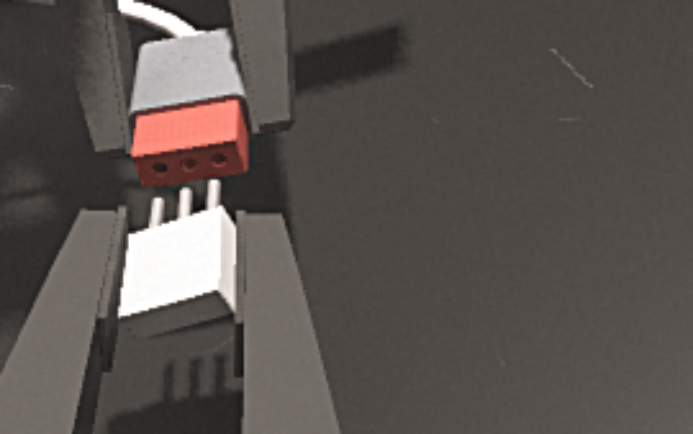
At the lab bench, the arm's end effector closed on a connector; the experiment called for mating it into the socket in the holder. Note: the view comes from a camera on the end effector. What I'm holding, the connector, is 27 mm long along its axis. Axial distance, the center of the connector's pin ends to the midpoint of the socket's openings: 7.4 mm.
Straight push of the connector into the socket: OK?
No. Turn the connector 12° clockwise, as seen from its rear end. Then push it straight in.
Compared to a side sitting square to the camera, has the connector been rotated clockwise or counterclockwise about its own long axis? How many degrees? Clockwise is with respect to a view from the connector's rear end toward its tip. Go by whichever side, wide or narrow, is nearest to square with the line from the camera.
counterclockwise, 30°
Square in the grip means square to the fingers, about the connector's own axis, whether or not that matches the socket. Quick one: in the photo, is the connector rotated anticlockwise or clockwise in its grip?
It's rotated anticlockwise in its grip.
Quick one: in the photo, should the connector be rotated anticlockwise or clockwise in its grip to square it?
It should be rotated clockwise in its grip.
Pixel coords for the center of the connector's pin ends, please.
(186, 193)
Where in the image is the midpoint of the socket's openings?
(189, 164)
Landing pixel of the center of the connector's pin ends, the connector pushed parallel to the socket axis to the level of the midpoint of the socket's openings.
(188, 164)
